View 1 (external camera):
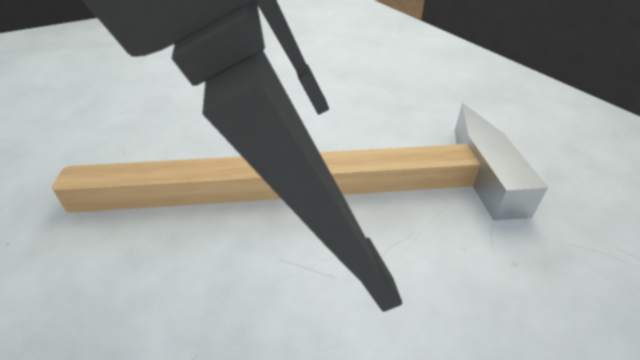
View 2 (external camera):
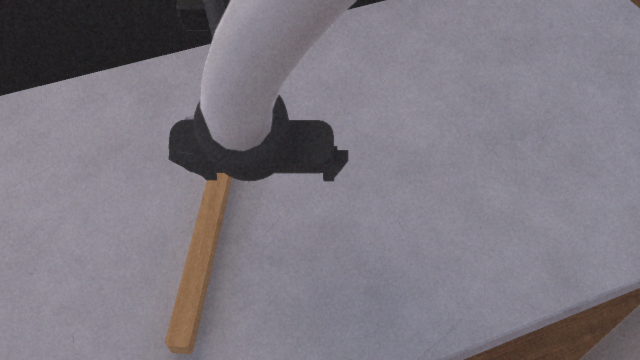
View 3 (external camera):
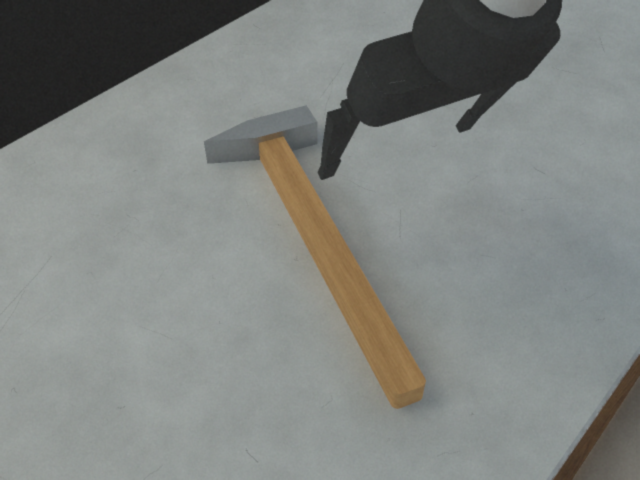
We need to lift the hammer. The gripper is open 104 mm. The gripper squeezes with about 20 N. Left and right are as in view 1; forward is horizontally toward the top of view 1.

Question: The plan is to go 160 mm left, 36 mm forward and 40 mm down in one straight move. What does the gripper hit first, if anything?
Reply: Nothing
